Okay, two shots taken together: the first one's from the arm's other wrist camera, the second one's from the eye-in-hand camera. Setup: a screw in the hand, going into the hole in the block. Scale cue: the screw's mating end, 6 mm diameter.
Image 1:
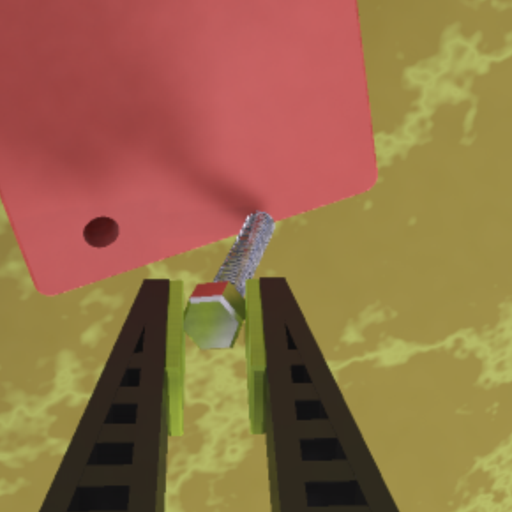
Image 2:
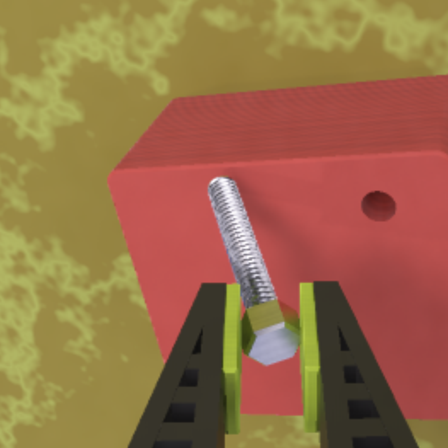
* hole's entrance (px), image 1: (101, 232)
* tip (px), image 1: (260, 223)
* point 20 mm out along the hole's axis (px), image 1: (119, 292)
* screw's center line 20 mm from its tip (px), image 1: (240, 265)
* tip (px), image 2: (221, 186)
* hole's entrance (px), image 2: (378, 206)
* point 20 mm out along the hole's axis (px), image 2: (362, 263)
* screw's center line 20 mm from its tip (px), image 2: (244, 254)
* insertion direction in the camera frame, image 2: [0.24, -0.47, 0.85]
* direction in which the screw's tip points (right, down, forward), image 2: [-0.27, -0.61, 0.75]
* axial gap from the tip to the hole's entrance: 3 mm
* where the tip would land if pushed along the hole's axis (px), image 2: (225, 179)
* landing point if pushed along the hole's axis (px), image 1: (256, 216)

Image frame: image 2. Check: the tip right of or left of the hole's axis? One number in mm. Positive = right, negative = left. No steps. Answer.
-30

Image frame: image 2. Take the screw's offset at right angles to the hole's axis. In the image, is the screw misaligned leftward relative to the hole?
Yes

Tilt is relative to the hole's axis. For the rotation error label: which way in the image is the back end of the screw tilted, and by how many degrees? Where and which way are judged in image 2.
Right, 31°

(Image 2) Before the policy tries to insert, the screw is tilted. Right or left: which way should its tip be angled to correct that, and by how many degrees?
Right, 31 degrees

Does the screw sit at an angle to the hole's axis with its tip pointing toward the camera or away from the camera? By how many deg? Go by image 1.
20° away

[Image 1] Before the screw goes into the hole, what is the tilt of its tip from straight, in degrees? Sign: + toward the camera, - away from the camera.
-20°

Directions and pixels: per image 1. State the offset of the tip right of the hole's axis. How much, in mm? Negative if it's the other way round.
29

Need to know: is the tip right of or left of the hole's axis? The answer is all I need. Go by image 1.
right
